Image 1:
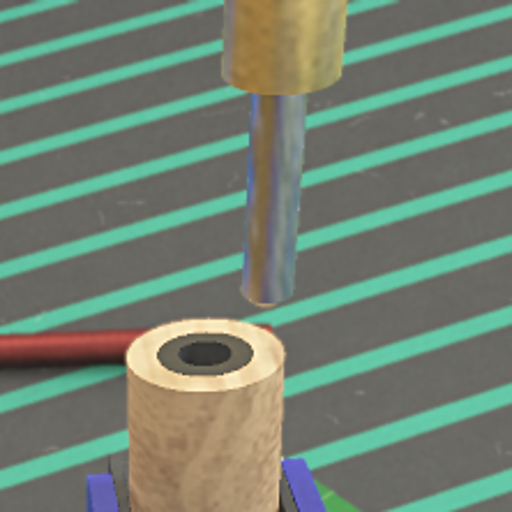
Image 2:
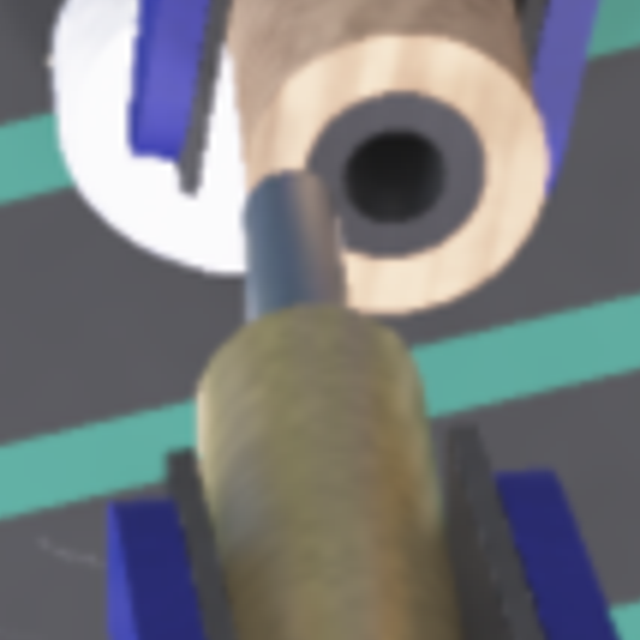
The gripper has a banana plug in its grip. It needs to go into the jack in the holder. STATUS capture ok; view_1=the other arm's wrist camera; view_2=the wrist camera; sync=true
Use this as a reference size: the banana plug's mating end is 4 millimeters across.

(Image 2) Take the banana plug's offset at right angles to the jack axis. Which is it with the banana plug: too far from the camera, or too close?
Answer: Too close to the camera, 1.7 mm.

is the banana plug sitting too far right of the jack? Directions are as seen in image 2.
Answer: no

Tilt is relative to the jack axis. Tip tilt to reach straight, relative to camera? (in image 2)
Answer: 2.8° toward the camera.

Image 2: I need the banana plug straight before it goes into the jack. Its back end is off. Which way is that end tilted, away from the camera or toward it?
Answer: Toward the camera.
